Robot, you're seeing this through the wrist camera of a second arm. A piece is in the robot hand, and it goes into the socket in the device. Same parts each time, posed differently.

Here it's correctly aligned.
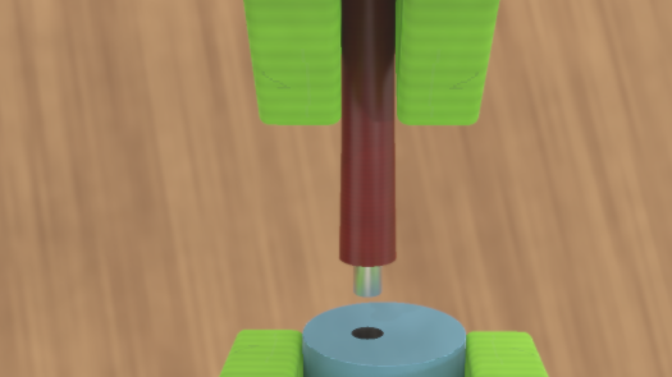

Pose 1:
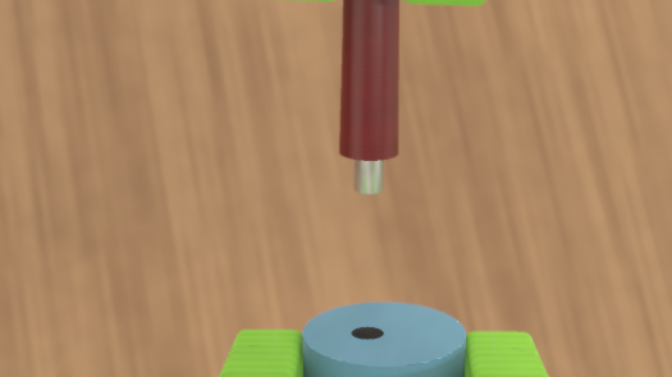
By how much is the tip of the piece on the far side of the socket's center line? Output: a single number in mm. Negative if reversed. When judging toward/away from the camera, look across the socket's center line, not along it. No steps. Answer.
+0.3

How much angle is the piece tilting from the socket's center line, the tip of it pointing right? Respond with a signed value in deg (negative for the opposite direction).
-1

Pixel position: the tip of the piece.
(368, 189)

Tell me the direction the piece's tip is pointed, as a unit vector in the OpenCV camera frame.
[-0.02, 0.91, 0.42]

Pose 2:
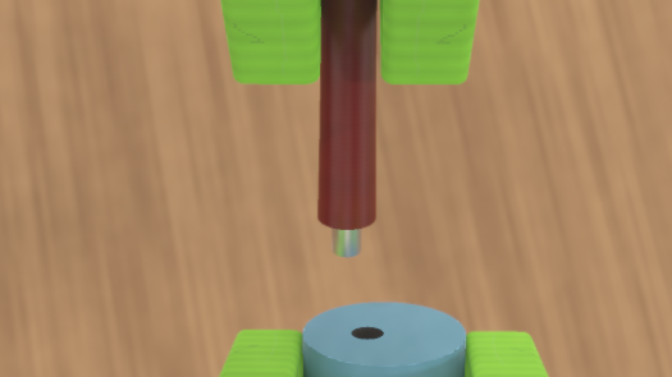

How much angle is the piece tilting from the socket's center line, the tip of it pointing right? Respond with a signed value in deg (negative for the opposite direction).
-1

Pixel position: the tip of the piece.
(346, 250)

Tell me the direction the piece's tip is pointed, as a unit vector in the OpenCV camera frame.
[-0.03, 0.85, 0.52]

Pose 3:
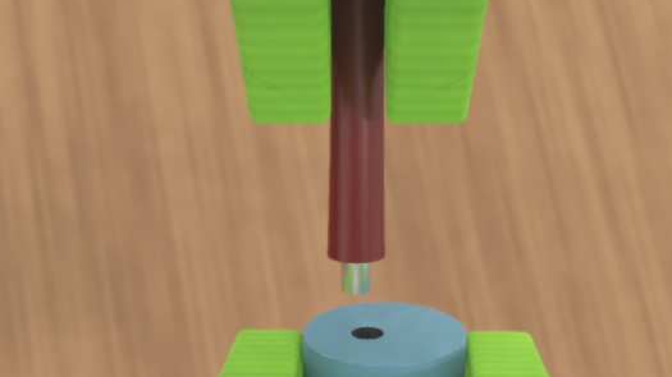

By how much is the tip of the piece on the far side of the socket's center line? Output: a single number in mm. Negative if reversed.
-0.5

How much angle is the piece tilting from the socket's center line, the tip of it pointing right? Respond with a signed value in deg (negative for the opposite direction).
0

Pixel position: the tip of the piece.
(355, 290)

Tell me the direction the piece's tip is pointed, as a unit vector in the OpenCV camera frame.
[-0.01, 0.94, 0.35]

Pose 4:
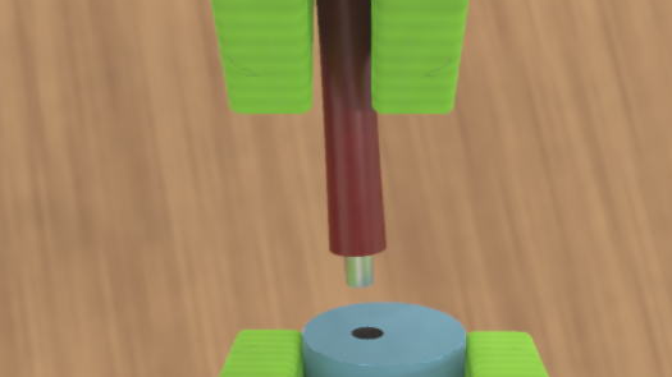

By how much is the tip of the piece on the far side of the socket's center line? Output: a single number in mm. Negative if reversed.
-0.1

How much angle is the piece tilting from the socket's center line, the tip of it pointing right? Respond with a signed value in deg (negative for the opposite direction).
+3

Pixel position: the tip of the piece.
(359, 282)

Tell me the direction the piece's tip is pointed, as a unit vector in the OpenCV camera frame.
[0.05, 0.92, 0.38]
